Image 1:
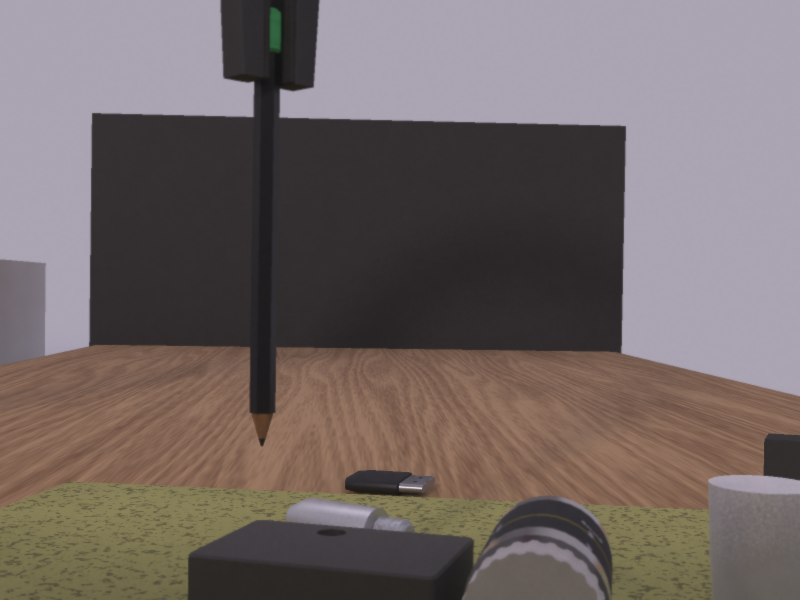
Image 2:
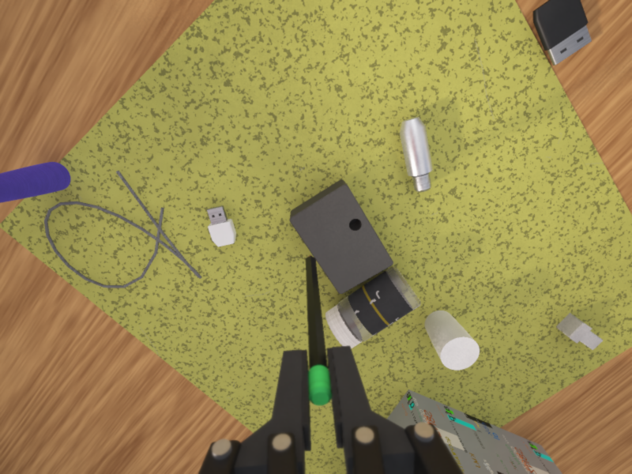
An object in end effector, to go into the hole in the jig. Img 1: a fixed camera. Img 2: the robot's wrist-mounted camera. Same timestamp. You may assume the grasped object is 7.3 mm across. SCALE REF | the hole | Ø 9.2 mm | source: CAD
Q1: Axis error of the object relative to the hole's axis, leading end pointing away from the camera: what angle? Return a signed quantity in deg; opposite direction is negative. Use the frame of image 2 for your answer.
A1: 0
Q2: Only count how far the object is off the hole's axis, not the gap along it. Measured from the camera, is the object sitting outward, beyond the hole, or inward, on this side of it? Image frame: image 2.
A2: Outward
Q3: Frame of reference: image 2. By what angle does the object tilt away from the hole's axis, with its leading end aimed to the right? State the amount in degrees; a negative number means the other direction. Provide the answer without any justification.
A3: 0
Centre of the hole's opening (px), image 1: [331, 532]
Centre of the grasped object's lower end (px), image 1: [261, 446]
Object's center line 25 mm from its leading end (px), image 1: [263, 357]
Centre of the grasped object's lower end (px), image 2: [310, 255]
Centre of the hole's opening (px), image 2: [355, 224]
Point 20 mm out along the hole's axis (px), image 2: [359, 233]
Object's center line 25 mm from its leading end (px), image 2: [311, 271]
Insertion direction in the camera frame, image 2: [-0.04, -0.32, 0.95]
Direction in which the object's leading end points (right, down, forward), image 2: [-0.04, -0.32, 0.95]
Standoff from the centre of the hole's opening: 31.1 mm
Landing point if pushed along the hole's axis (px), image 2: [309, 239]
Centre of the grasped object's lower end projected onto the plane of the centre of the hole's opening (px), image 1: [260, 556]
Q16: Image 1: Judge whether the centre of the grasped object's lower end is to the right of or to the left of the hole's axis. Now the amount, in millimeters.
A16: Left, 20.8 mm
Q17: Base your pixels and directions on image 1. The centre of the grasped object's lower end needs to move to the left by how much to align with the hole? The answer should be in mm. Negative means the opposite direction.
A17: -20.8
